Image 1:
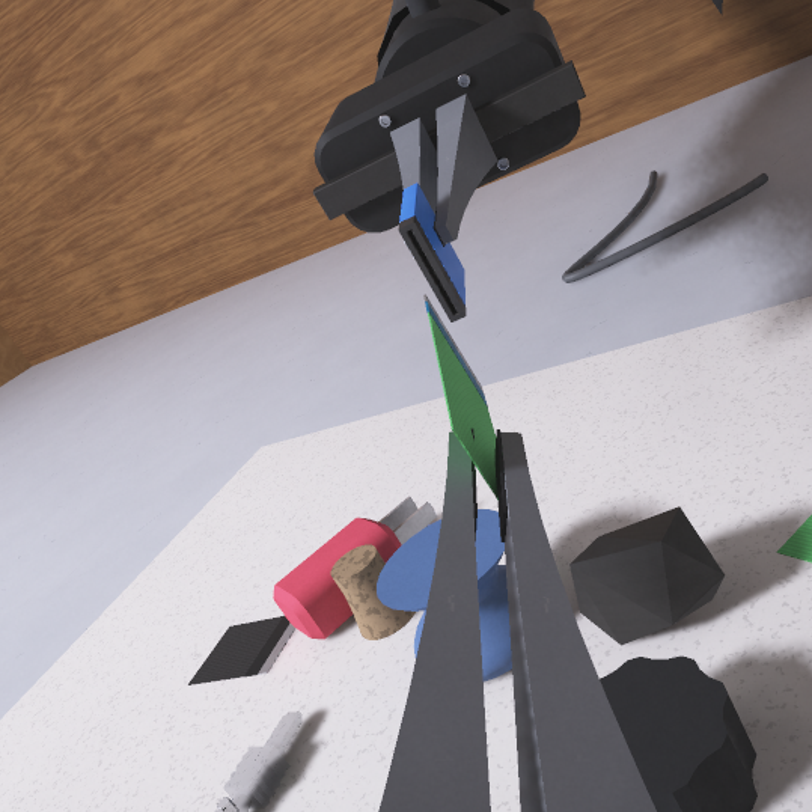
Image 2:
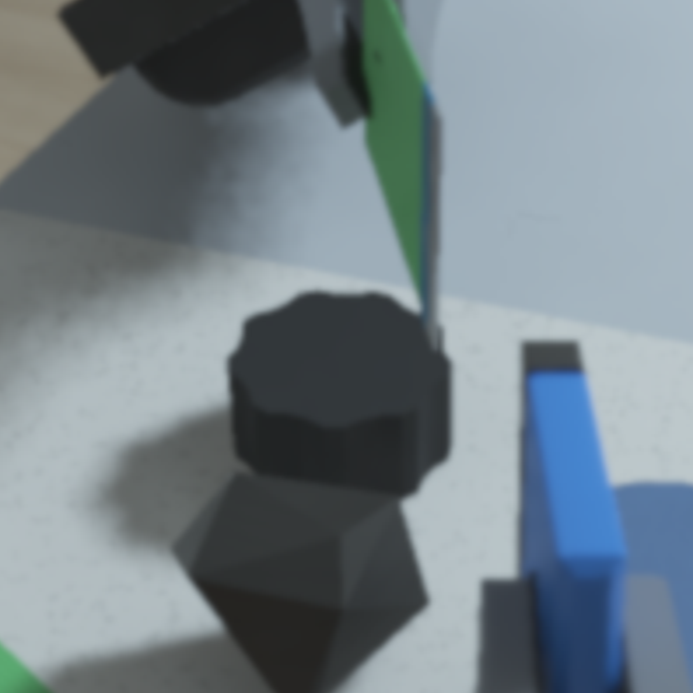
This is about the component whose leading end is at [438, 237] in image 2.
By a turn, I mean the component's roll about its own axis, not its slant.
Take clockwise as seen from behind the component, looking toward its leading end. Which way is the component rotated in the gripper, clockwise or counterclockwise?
Counterclockwise
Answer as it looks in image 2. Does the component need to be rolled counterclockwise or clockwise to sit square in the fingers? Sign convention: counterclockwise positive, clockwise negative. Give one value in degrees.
30.3
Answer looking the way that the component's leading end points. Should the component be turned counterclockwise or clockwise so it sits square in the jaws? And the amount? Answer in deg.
30.3 degrees clockwise
